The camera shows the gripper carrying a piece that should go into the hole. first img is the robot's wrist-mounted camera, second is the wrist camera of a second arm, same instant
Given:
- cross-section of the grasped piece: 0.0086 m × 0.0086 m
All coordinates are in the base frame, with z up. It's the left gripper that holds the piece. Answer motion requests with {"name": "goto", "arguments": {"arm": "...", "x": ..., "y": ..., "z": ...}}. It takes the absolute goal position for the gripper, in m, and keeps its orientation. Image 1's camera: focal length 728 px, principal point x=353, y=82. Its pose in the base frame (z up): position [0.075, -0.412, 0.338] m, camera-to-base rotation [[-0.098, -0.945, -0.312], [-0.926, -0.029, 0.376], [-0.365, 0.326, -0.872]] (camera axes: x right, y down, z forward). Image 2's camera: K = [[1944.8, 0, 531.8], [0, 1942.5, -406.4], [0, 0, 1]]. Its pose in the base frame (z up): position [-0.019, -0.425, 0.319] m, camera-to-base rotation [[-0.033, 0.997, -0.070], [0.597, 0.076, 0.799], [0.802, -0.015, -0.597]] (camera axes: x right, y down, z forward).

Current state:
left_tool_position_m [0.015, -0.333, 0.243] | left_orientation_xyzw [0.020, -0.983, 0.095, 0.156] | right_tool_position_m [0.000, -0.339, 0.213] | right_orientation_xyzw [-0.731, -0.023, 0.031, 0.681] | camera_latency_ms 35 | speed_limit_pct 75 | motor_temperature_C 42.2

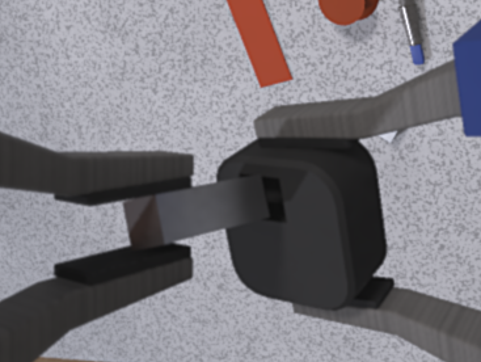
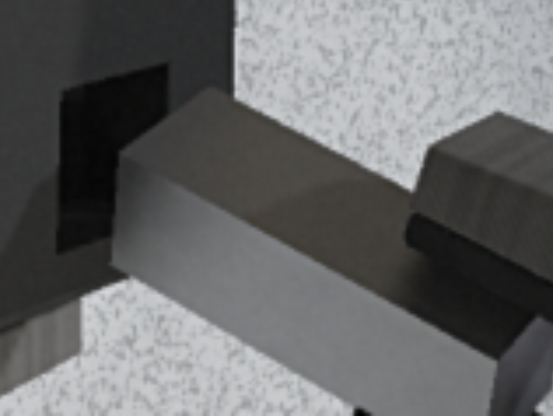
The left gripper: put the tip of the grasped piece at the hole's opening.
{"name": "goto", "arguments": {"arm": "left", "x": 0.014, "y": -0.335, "z": 0.240}}
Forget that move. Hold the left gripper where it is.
{"name": "goto", "arguments": {"arm": "left", "x": 0.015, "y": -0.333, "z": 0.243}}
